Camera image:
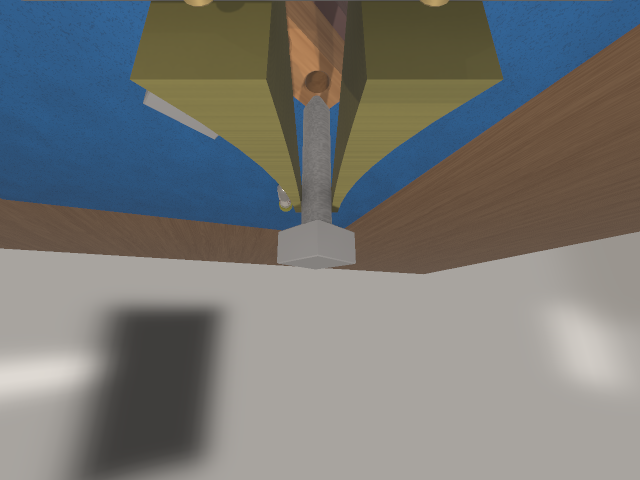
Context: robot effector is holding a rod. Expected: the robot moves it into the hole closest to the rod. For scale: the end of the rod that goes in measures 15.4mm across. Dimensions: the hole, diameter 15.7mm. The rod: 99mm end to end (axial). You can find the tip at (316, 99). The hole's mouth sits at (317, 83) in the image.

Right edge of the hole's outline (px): (329, 83)
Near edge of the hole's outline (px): (317, 72)
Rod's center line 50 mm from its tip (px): (316, 174)
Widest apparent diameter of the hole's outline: 25 px
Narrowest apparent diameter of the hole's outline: 22 px
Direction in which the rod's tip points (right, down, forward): [0.00, -0.96, 0.28]
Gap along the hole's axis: 18.3 mm
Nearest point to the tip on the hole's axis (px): (317, 106)
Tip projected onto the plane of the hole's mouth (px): (316, 76)
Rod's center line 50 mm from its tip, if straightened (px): (317, 173)
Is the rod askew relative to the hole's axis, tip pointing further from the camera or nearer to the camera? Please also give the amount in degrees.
Nearer, 1 degree
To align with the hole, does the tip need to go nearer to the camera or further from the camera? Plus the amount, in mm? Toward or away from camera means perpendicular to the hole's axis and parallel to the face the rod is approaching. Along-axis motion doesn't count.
Further, 5.1 mm
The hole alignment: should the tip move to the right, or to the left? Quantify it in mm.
Right, 0.6 mm
